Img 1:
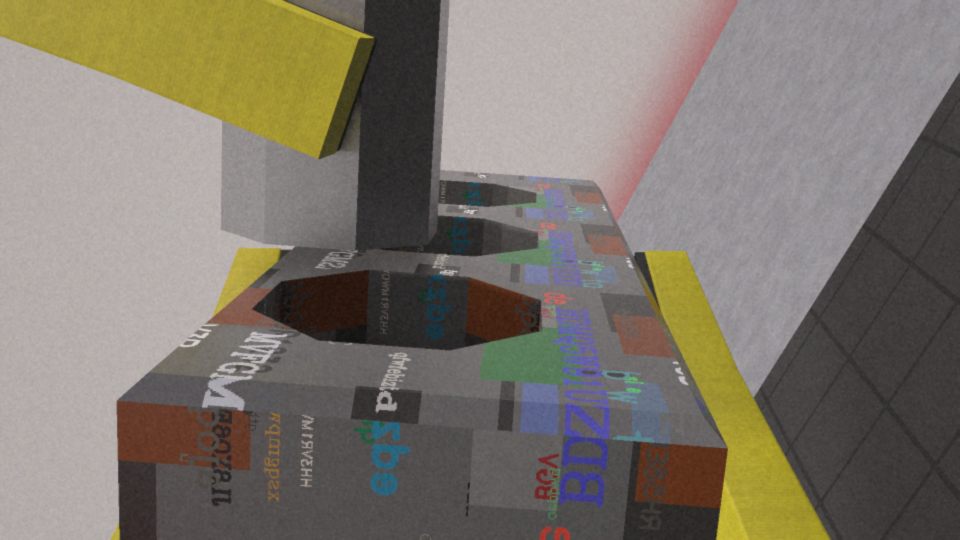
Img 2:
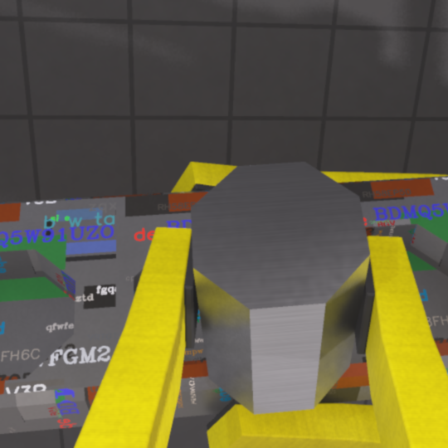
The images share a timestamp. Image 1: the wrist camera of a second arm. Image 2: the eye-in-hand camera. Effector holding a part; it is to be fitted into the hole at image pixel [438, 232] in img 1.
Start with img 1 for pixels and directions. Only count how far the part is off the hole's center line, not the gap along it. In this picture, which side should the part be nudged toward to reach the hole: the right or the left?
It should be nudged toward the right.

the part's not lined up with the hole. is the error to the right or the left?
to the left

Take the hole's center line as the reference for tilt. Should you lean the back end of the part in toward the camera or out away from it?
toward

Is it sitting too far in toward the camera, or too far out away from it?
Too far in toward the camera

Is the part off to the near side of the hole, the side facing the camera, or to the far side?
near
